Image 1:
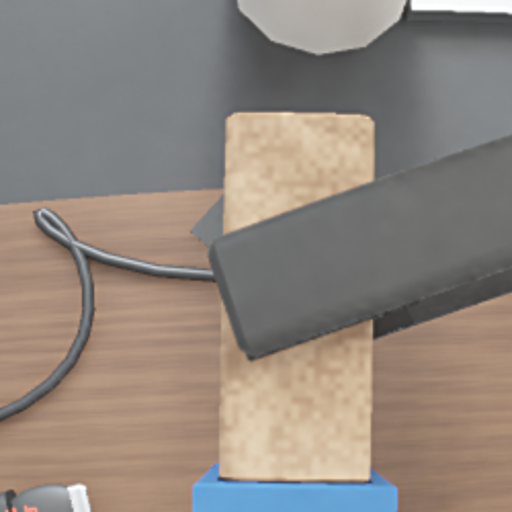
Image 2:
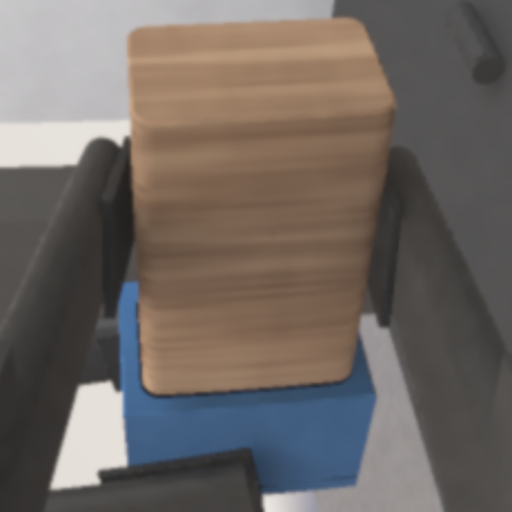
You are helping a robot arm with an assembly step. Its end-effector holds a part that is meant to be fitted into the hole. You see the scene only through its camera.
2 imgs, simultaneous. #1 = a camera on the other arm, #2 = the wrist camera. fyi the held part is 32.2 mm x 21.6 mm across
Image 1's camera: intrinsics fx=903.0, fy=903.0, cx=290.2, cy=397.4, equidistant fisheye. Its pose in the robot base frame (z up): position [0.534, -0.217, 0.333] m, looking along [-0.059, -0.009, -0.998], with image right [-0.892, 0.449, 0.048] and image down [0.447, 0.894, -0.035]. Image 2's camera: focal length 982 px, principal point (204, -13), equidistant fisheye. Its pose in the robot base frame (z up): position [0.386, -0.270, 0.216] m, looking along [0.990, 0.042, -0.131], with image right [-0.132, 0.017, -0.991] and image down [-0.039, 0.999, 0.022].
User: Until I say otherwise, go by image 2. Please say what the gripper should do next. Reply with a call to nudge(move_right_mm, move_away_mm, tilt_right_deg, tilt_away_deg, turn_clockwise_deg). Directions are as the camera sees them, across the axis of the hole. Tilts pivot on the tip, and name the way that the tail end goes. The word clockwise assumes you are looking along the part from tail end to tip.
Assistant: nudge(-0.1, -0.1, 0, 0, 0)

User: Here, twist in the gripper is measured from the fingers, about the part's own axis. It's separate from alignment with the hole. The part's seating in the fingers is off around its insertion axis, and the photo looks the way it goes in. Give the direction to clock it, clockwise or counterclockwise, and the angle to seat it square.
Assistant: clockwise, 8°

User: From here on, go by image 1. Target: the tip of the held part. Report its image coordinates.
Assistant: (293, 472)

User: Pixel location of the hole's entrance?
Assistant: (293, 473)

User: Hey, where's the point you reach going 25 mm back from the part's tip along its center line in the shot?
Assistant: (295, 313)

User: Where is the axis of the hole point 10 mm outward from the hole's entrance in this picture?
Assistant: (294, 409)

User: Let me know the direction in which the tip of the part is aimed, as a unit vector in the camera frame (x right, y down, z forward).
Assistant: [-0.02, 1.00, 0.00]

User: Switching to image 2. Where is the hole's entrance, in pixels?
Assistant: (241, 337)

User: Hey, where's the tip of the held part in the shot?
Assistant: (242, 336)

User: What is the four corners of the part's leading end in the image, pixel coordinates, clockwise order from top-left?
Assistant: (140, 295), (327, 283), (351, 378), (146, 394)

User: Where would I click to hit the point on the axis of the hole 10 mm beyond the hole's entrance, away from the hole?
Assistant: (243, 296)

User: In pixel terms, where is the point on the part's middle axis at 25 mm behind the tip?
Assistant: (248, 225)

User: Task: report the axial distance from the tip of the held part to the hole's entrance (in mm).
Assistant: 0.2

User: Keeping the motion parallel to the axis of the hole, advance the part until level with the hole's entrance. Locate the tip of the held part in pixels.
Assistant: (242, 337)

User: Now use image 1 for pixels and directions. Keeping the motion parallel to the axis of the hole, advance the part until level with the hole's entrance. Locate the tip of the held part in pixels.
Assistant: (293, 473)
